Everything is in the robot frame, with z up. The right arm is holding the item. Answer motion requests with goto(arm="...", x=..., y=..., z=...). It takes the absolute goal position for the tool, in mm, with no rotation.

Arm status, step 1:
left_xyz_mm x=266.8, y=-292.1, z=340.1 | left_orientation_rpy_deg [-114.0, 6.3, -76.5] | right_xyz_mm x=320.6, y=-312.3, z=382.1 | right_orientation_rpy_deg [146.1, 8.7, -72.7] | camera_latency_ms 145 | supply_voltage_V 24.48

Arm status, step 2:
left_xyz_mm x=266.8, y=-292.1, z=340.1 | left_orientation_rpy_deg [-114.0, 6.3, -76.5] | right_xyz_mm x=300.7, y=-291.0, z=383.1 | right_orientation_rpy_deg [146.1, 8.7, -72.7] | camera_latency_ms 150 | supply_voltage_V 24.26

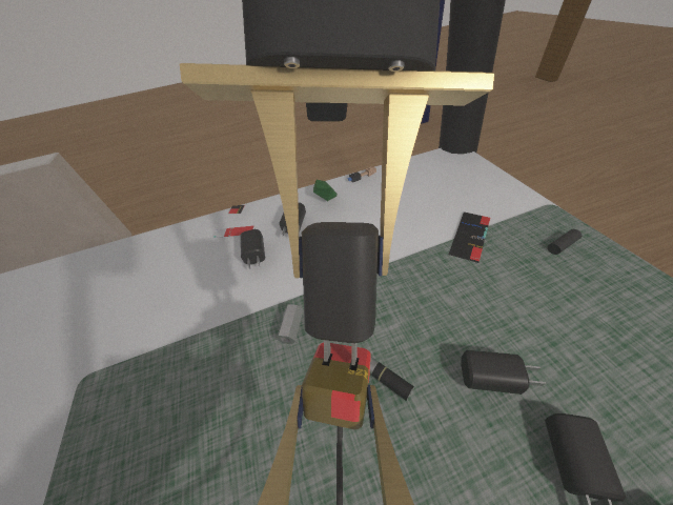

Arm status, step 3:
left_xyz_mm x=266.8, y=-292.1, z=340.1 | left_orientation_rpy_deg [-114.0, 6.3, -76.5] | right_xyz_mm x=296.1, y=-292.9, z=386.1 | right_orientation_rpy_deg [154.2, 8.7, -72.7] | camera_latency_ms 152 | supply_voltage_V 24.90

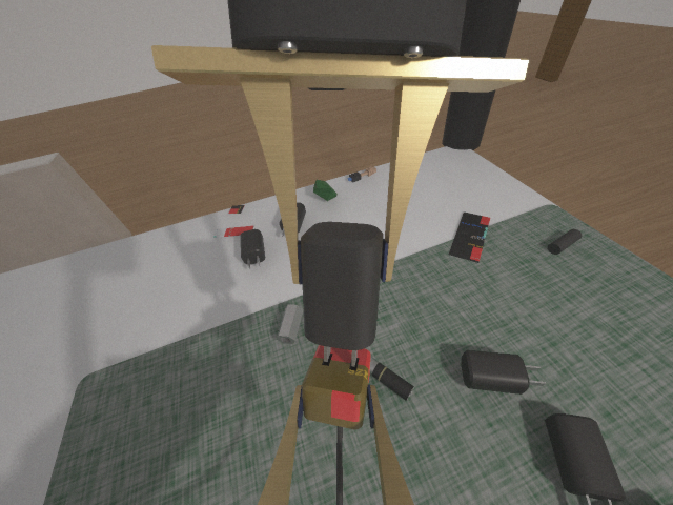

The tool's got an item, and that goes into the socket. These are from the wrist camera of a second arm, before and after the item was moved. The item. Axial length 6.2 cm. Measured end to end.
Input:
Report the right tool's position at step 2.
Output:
x=300.7, y=-291.0, z=383.1
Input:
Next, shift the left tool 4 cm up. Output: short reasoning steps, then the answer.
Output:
Now at x=266.8, y=-292.1, z=340.1
Move by x=0.0, y=0.0, z=40.0
x: 266.8 + 0.0 = 266.8
y: -292.1 + 0.0 = -292.1
z: 340.1 + 40.0 = 380.1
Answer: goto(arm="left", x=266.8, y=-292.1, z=380.1)
